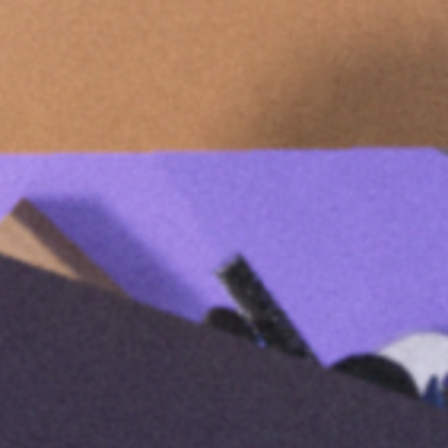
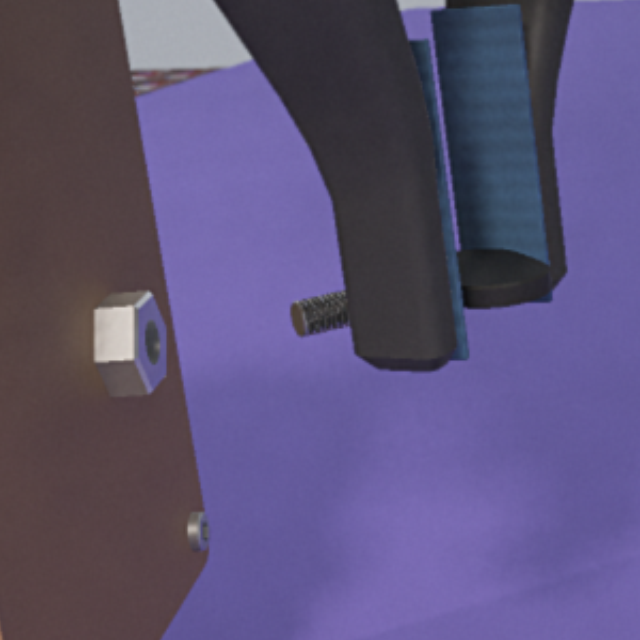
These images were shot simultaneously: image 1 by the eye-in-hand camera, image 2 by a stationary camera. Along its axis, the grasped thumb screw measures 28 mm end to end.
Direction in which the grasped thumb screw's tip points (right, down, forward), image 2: [-0.90, 0.22, -0.38]
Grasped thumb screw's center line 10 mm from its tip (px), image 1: [281, 337]
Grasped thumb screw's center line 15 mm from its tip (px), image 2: [427, 289]
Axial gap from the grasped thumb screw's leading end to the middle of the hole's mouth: 0.017 m
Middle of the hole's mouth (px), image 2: [152, 342]
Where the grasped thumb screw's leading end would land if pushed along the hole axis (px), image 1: [217, 90]
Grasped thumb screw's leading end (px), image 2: [297, 319]
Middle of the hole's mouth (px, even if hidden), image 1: [255, 86]

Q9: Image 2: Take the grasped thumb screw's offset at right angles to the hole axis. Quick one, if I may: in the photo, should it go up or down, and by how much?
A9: Down, 1 mm

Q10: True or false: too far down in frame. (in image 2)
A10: False

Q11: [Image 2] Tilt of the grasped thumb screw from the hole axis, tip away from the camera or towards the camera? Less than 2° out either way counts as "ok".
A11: Towards
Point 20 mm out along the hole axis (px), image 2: [335, 329]
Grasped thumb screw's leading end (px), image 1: [224, 261]

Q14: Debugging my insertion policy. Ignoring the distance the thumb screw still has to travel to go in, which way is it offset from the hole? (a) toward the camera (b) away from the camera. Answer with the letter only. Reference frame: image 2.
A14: a

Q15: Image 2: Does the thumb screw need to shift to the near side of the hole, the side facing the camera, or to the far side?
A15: far
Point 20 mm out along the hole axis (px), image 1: [261, 283]
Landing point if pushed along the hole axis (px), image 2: [139, 331]

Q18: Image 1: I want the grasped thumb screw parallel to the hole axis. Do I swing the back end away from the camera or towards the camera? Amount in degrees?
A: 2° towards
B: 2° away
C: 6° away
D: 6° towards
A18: B

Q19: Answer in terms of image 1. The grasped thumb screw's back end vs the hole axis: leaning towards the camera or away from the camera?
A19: Towards

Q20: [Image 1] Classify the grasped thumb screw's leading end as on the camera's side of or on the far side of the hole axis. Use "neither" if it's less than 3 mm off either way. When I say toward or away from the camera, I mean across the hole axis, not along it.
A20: neither

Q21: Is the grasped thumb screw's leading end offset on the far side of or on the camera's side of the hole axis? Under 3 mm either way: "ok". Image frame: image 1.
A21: ok

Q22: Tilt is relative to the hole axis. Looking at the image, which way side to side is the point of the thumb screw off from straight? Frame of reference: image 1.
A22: Left

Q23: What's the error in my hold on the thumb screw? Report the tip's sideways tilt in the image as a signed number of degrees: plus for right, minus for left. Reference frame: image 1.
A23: -34°

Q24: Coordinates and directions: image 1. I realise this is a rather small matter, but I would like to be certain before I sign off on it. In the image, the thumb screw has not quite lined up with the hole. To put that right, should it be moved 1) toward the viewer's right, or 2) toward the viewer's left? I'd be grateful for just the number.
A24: 1
